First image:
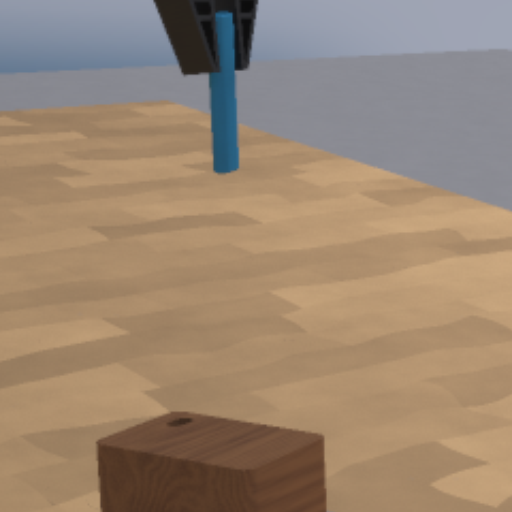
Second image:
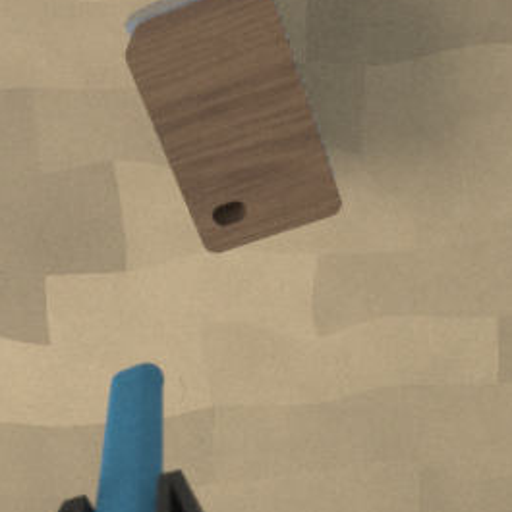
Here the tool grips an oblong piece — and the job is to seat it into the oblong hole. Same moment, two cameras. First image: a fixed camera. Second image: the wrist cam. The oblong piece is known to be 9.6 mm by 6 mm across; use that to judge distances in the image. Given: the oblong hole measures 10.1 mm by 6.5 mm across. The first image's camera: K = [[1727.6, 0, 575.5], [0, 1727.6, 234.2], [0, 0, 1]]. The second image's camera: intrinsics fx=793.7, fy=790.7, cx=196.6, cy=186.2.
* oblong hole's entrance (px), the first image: (179, 422)
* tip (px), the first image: (226, 170)
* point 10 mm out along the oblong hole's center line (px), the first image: (178, 393)
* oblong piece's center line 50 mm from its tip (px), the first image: (219, 20)
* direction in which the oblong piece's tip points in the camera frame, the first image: [-0.01, 0.96, 0.28]
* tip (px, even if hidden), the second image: (137, 379)
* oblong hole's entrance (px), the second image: (229, 213)
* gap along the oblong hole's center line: 8.39 cm
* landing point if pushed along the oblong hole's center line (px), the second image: (160, 193)
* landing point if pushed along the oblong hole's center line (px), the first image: (238, 414)

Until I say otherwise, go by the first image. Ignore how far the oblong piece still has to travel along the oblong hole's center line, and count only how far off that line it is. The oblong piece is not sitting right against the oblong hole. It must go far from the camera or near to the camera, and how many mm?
Near to the camera, by 3.8 mm.

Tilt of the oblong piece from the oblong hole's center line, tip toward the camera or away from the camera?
away

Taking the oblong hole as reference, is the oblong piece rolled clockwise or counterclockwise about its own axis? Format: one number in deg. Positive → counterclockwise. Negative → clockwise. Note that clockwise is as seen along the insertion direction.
0
